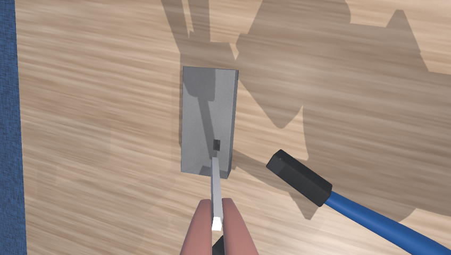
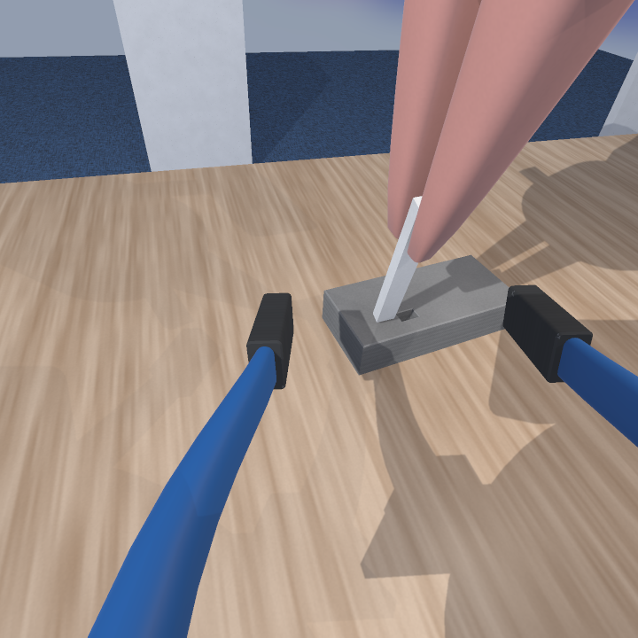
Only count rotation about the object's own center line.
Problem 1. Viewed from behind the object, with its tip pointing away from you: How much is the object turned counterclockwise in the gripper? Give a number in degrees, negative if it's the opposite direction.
-10
